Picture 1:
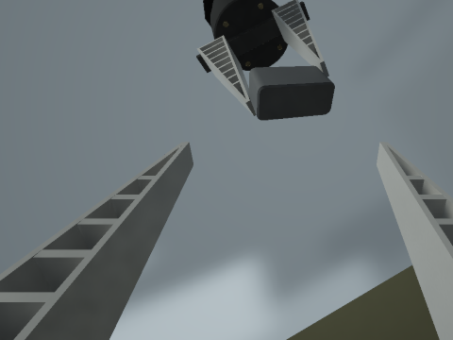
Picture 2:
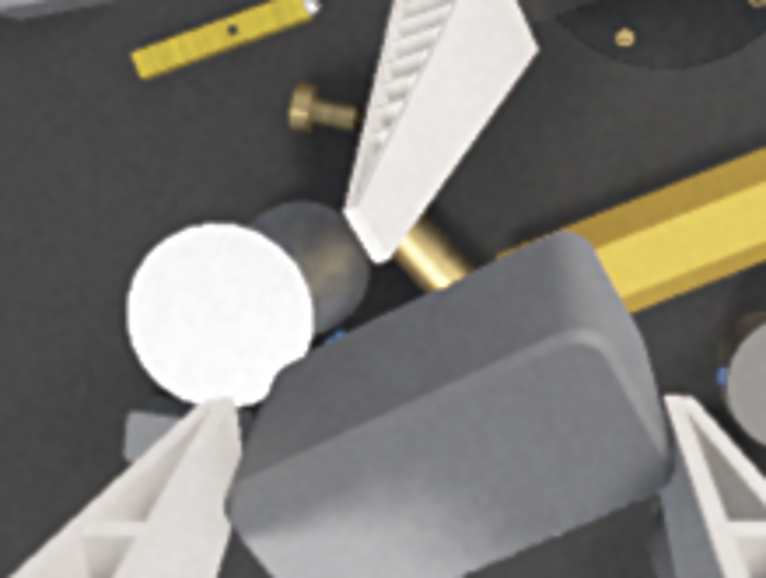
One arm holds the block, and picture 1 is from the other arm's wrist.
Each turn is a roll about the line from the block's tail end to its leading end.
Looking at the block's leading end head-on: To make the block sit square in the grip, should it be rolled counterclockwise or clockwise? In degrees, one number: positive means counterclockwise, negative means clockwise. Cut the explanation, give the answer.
28
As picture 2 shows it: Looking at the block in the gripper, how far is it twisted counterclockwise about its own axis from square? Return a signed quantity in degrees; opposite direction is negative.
28
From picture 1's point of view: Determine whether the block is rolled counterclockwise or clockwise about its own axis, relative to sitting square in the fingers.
Clockwise
